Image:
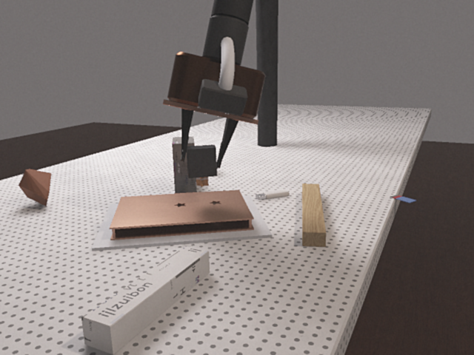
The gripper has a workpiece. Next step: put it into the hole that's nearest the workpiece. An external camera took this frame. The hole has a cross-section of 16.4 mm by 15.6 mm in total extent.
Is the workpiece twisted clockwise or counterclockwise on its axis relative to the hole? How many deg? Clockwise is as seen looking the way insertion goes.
Unclear from this view: somewhere between 33 degrees clockwise and 4 degrees counterclockwise. A closer look or another angle would help.

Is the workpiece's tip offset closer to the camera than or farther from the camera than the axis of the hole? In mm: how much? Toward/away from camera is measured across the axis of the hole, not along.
Hard to tell from this view: somewhere between 10 mm closer and 7 mm farther. A closer look or another angle would help.

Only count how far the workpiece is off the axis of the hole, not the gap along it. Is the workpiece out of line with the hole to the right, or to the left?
left
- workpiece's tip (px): (203, 185)
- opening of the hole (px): (215, 202)
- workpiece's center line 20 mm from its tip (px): (202, 169)
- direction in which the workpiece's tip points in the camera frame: [0.04, 0.96, 0.27]
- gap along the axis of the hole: 23 mm
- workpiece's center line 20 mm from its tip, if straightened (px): (202, 169)
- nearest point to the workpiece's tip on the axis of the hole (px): (214, 185)
